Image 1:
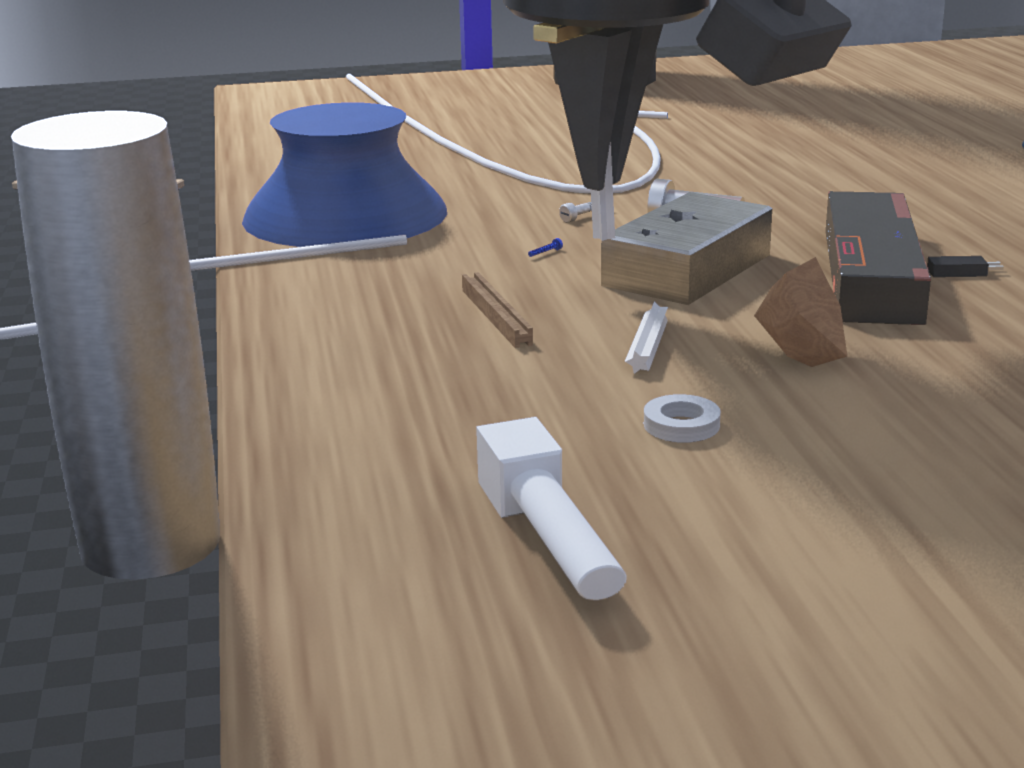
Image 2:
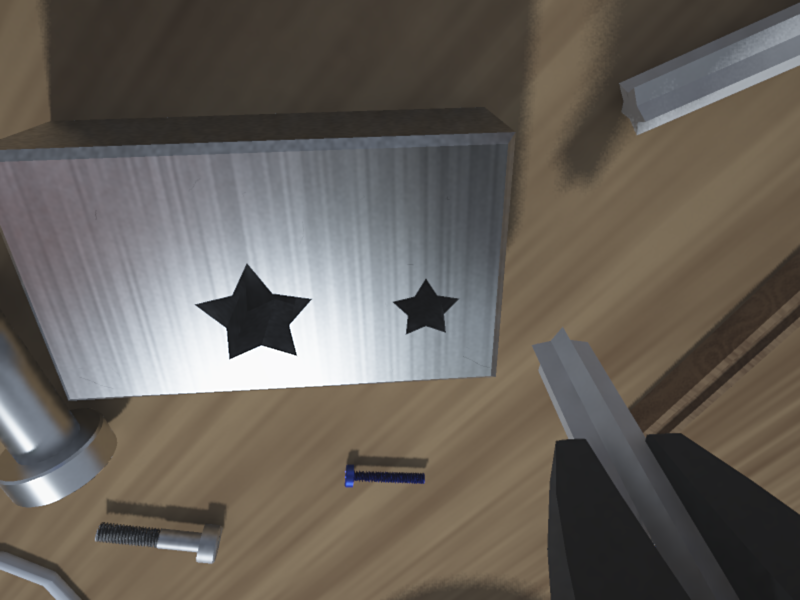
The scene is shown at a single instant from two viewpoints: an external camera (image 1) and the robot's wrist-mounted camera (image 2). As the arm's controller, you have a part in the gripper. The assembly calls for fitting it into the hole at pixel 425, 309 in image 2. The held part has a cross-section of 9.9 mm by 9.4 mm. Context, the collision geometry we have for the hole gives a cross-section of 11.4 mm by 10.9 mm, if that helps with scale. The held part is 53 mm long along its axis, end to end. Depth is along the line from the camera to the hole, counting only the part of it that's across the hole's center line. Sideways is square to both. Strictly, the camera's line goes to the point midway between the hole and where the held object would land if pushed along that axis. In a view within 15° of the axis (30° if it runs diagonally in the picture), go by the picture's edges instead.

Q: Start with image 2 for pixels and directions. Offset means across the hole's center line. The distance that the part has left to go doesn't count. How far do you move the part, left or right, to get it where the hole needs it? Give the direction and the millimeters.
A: 18.3 mm left
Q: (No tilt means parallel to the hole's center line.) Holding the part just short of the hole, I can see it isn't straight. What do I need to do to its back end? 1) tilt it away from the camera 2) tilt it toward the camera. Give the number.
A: 2
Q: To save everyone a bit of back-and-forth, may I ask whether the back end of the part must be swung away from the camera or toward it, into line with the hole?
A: Toward
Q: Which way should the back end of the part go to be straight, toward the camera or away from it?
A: Toward the camera, by 3°.
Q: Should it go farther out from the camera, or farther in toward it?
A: Farther in toward the camera, 16.0 mm.
